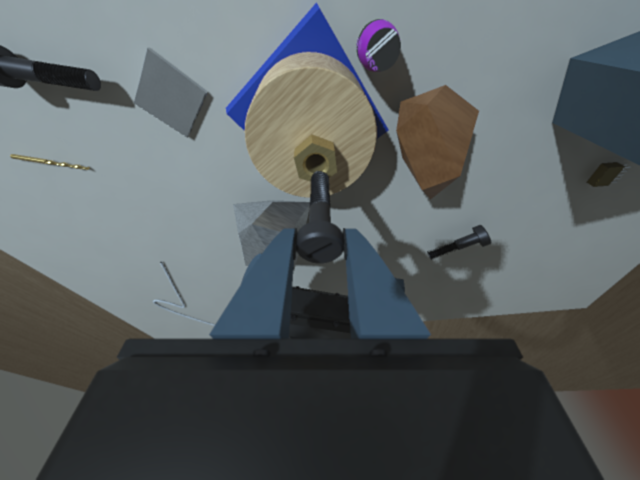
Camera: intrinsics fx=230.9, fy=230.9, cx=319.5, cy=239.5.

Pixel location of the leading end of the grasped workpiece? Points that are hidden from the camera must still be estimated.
[320, 178]
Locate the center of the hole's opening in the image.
[316, 165]
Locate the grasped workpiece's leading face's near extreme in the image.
[319, 170]
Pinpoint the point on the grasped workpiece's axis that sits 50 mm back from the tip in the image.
[320, 235]
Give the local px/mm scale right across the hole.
1.6
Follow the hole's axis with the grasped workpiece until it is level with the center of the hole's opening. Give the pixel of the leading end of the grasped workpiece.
[319, 175]
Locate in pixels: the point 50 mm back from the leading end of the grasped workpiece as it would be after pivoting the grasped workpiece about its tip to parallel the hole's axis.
[323, 235]
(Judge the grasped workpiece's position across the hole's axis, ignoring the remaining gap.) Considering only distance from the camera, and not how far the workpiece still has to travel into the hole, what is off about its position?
It is too far from the camera
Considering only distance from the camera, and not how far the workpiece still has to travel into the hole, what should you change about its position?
Move it closer to the camera
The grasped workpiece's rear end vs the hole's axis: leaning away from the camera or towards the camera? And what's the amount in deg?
0°
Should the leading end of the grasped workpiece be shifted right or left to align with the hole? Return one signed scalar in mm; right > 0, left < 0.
-2.1
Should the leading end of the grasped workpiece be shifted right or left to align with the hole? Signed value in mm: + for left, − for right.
2.1
